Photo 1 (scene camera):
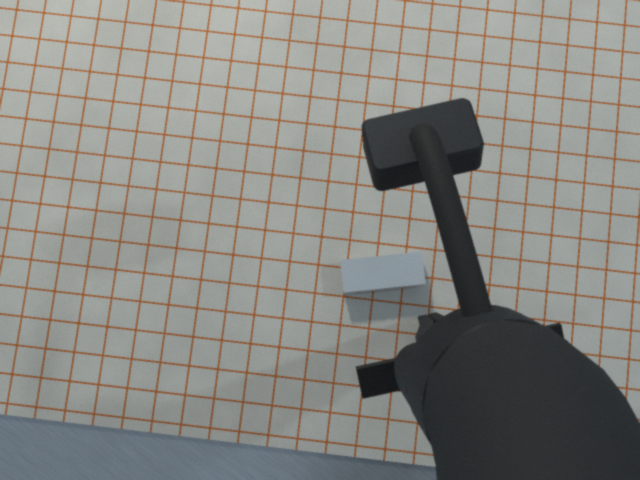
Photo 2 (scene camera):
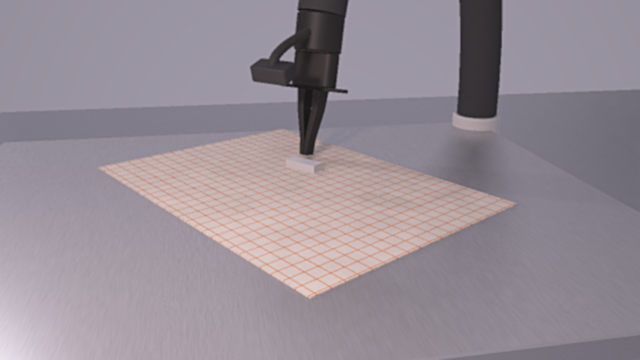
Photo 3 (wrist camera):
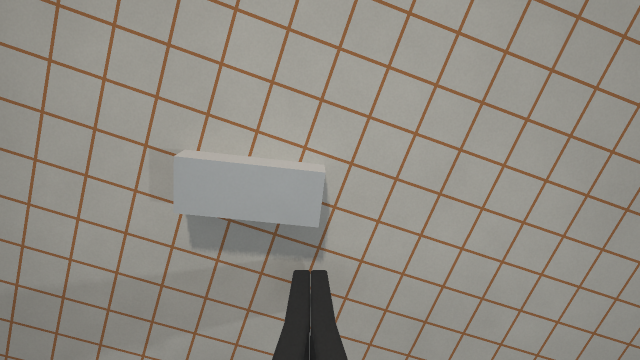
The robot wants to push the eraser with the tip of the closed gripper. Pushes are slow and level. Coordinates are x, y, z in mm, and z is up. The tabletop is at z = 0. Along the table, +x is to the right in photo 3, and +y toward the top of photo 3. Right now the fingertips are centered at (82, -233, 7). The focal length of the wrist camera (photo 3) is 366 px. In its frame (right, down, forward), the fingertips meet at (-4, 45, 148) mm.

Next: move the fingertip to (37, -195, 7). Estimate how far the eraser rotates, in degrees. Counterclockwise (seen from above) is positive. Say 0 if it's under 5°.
-21

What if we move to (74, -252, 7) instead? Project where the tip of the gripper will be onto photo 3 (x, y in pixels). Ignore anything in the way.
(291, 332)

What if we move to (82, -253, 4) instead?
(310, 329)

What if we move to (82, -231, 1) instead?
(310, 279)
